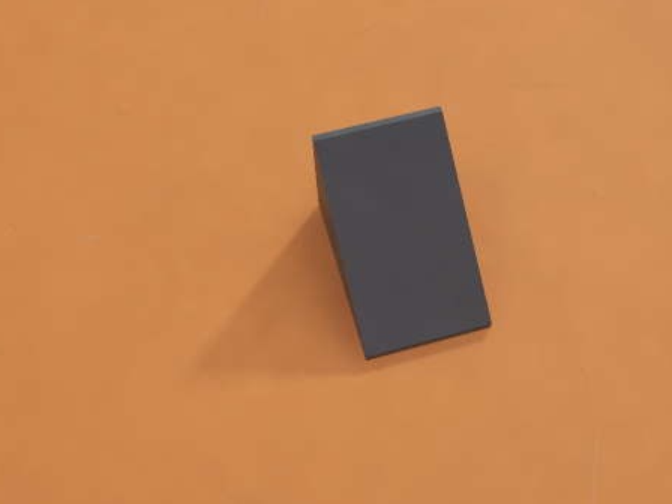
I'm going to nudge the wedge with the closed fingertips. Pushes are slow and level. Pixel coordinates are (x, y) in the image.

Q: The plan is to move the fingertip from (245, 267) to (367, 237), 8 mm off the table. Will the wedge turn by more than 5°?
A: No.

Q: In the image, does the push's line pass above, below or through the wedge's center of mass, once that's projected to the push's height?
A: Through it

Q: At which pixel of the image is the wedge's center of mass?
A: (394, 221)

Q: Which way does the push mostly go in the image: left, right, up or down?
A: right
